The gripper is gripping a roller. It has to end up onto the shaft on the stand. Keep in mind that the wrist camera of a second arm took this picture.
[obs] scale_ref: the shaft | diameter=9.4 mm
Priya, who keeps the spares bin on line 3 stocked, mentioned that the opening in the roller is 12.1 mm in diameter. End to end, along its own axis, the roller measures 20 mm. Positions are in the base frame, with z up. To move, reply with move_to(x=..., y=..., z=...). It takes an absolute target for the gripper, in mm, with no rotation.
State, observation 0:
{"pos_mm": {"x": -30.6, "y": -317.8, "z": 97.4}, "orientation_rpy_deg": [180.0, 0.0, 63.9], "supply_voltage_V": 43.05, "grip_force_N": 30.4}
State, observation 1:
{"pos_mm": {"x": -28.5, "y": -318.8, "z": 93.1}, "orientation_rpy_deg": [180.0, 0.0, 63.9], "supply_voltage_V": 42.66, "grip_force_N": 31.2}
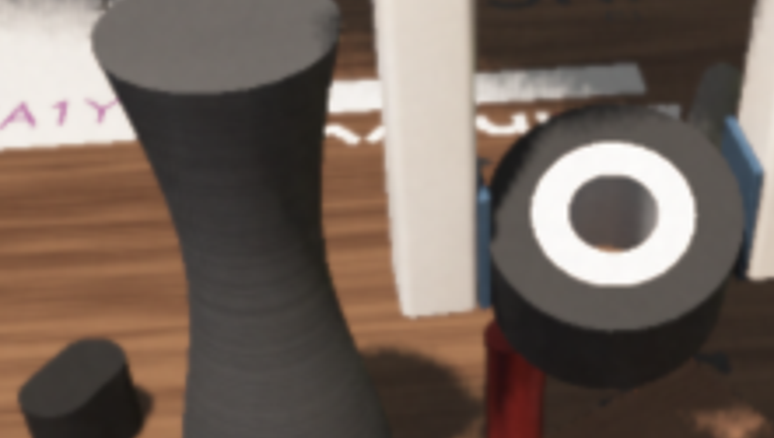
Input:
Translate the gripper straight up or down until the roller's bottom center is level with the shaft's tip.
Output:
move_to(x=-28.5, y=-318.8, z=85.0)
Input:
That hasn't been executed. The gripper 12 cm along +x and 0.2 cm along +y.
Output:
move_to(x=91.5, y=-316.8, z=93.1)
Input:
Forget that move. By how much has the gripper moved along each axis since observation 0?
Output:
{"x": 2.1, "y": -1.0, "z": -4.3}
